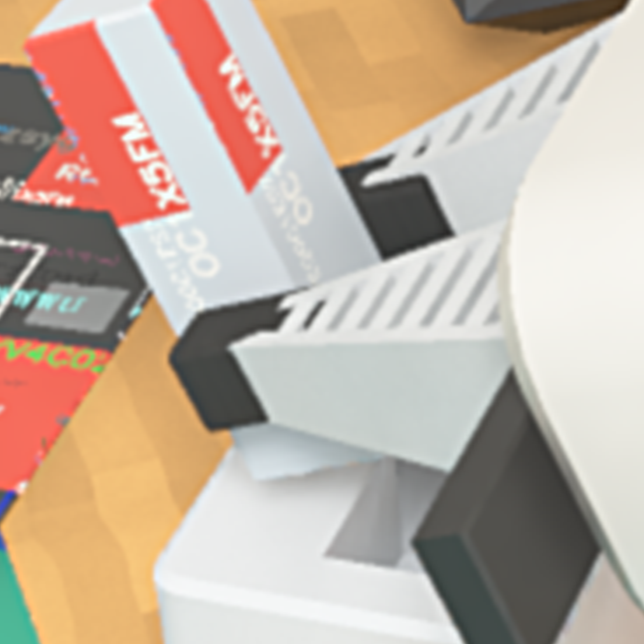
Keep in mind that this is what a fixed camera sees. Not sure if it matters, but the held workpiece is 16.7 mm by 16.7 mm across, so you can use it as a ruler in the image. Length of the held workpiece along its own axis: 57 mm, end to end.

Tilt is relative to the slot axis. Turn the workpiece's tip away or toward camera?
away

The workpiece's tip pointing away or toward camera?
toward

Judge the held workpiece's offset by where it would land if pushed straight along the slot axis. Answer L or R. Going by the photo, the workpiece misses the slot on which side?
L

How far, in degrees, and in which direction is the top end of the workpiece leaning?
19.7° to the left

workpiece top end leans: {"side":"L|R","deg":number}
{"side":"L","deg":19.7}

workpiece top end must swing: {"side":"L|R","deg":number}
{"side":"R","deg":19.7}

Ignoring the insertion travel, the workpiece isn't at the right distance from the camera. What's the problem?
It's too far from the camera.

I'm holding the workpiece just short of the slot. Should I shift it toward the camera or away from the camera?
I should shift it toward the camera.

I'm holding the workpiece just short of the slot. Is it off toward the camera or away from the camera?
It's off away from the camera.
